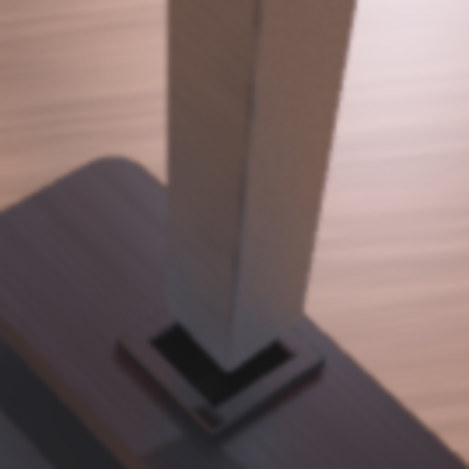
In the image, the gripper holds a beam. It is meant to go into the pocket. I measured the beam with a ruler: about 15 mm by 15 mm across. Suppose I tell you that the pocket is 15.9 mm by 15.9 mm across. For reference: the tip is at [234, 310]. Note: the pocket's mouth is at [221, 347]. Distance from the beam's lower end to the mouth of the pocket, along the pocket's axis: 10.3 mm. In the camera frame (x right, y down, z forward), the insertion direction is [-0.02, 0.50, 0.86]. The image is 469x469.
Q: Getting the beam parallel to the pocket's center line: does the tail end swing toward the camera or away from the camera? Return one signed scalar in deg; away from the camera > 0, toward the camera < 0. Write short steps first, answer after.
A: Tip at [234, 310]
50 mm back along its center line: [255, 70]
If it were straight, that would be at [269, 30]
The difference has a component of 38.7 px toward the camera
At about 5.9 px/mm, that's 38.7 / 5.9 = 6.6 mm
Its tail end leans asin(6.6 / 50) = 8° that way, so its tip points away from the camera
=> 8
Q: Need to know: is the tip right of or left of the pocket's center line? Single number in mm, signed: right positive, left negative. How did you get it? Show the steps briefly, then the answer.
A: Tip at [234, 310], pocket at [221, 347]
Gap along the axis ≈ 10.3 mm
Pushed straight in, it lands at [228, 354]
Its miss has a component of 8.3 px right
Scale that way ≈ 6.48 px/mm
Offset = 8.3 / 6.48 = 1.3 mm
=> 1.3
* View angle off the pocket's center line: 39°
